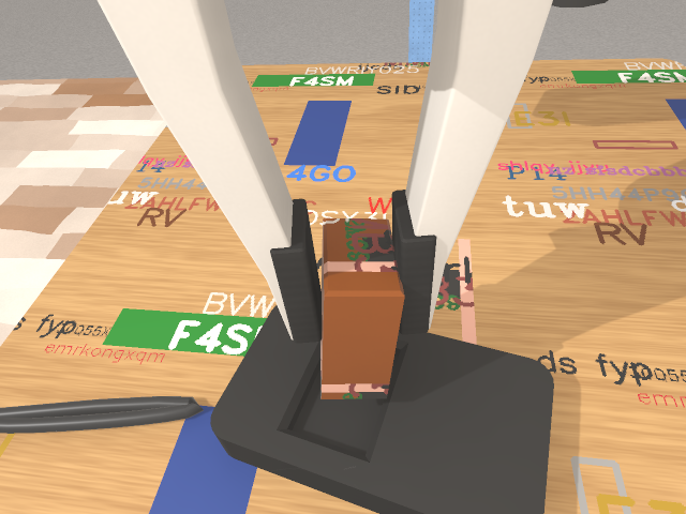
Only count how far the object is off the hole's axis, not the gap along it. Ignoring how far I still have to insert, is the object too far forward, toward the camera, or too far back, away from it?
It's too far back.

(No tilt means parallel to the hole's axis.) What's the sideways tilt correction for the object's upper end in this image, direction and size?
Left, 8°

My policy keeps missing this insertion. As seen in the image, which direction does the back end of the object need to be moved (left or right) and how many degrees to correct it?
Left, 8 degrees

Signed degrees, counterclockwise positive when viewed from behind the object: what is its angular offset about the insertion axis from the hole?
+23

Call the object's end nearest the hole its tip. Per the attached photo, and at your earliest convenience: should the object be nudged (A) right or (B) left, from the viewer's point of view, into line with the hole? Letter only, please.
B

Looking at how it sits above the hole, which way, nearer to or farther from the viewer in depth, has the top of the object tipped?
Away from the viewer

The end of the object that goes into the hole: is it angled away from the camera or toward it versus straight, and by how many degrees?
Toward the camera, 6°

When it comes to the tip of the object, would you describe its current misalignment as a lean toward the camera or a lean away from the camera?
Toward
